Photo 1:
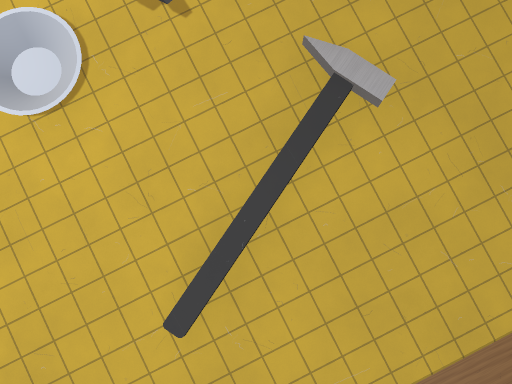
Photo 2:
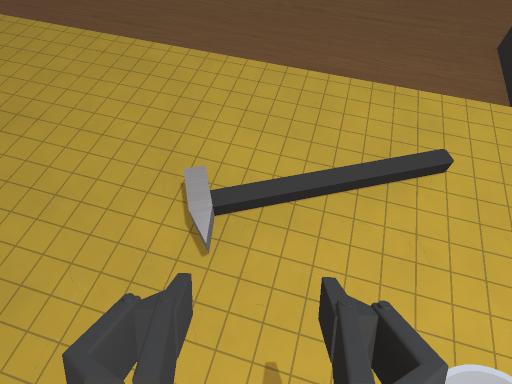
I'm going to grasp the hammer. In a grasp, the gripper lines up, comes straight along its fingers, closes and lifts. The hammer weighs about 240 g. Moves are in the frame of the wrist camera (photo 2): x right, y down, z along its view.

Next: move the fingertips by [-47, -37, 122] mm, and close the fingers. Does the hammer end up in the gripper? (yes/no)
yes

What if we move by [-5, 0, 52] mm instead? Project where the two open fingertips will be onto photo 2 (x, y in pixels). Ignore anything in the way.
[200, 269] and [296, 271]

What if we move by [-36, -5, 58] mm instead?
[156, 259] and [249, 261]
